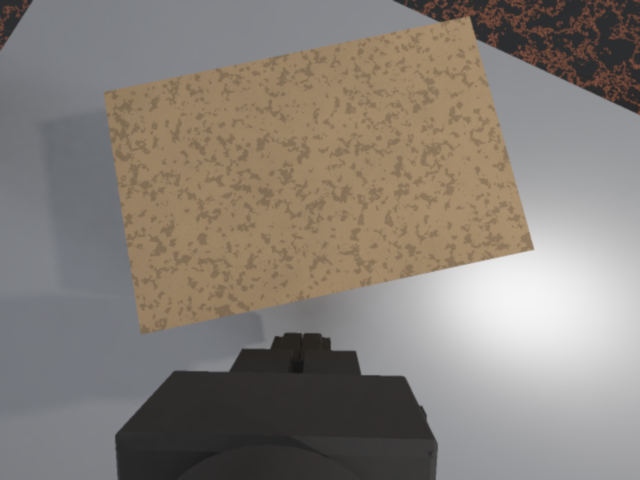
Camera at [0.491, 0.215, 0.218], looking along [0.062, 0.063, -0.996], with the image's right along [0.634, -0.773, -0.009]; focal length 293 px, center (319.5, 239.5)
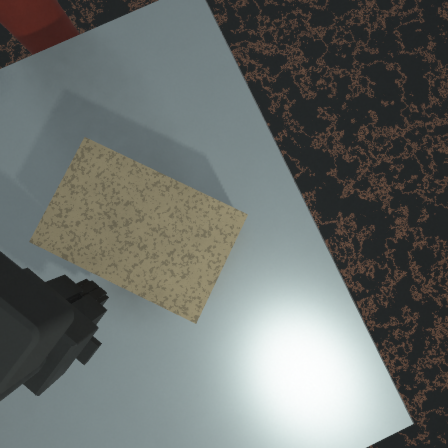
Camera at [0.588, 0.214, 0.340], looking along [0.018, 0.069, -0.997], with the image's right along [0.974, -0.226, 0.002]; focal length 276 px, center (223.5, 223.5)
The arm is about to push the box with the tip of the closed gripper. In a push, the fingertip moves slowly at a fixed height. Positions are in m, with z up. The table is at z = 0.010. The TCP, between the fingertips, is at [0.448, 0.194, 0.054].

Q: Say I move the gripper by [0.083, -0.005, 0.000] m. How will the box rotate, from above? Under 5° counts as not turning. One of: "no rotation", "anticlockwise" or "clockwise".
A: anticlockwise
